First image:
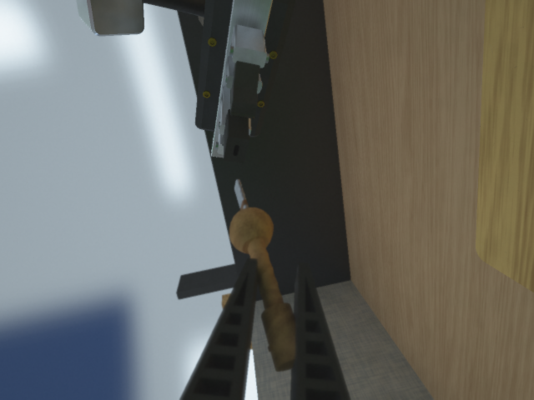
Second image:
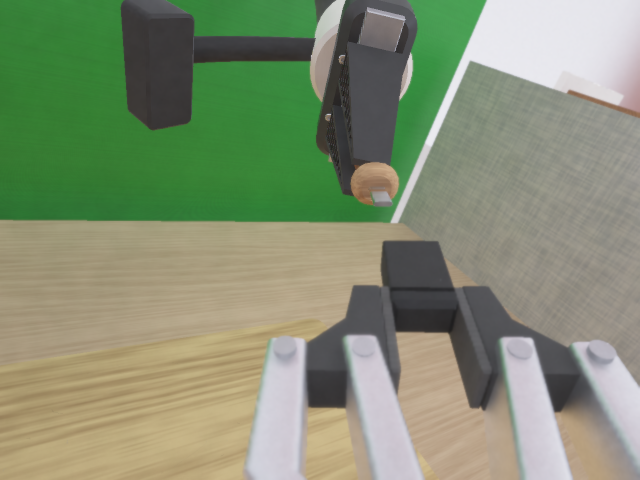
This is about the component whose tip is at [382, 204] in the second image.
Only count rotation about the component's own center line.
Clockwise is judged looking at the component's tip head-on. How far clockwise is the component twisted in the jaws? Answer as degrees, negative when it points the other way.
-13

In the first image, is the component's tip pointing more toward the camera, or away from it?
Away

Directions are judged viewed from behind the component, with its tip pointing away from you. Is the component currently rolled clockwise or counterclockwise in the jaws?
Clockwise

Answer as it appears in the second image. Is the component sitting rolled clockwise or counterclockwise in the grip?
Counterclockwise
